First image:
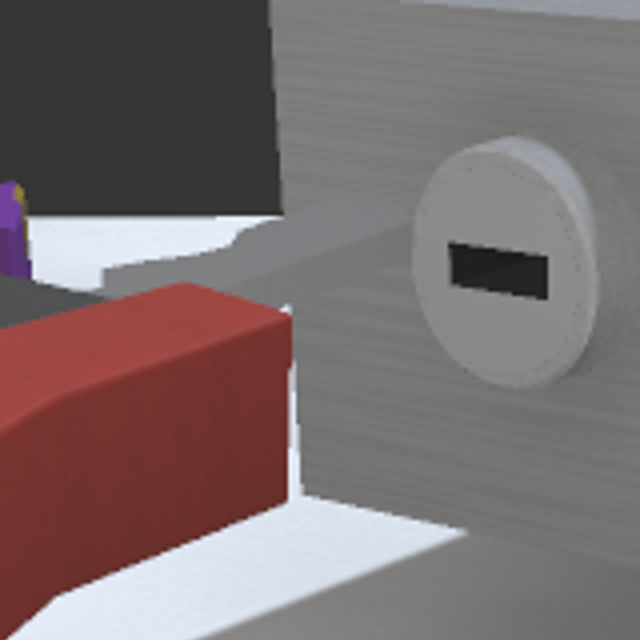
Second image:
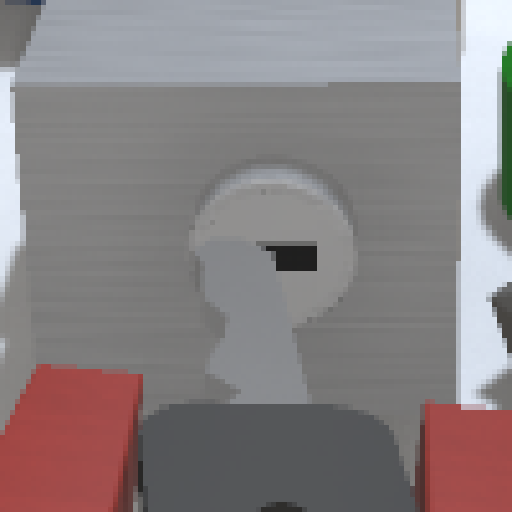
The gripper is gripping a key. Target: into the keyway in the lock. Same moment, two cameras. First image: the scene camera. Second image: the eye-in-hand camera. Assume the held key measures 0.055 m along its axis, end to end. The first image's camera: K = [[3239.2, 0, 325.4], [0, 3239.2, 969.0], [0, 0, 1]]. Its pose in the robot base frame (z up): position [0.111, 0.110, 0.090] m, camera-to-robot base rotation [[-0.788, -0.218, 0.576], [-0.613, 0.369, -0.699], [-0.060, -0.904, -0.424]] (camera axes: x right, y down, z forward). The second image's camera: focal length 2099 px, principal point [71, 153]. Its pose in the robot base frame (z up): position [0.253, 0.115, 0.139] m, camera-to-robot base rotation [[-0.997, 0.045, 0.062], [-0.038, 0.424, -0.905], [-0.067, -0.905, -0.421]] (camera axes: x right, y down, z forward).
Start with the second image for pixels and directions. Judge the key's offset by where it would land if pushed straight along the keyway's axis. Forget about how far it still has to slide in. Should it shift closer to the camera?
No

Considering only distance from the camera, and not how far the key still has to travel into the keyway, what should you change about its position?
Move it farther from the camera

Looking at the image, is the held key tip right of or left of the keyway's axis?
Left

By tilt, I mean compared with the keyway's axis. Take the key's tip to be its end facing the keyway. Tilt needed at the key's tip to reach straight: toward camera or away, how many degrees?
Toward, 2°

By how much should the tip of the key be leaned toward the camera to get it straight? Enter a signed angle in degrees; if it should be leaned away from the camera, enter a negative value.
2°

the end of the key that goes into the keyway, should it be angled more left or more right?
right

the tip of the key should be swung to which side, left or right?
right
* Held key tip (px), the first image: [383, 220]
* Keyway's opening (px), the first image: [498, 270]
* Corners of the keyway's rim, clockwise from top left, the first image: [448, 241], [547, 256], [549, 300], [450, 285]
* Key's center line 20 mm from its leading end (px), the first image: [216, 279]
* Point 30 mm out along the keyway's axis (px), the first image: [199, 366]
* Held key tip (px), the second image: [224, 249]
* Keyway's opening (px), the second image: [271, 256]
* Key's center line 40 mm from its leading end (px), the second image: [268, 465]
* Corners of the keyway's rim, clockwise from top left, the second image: [226, 243], [316, 243], [317, 270], [227, 270]
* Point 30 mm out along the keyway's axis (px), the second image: [255, 411]
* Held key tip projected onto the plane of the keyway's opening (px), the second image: [229, 217]
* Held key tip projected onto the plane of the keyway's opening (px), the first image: [451, 200]
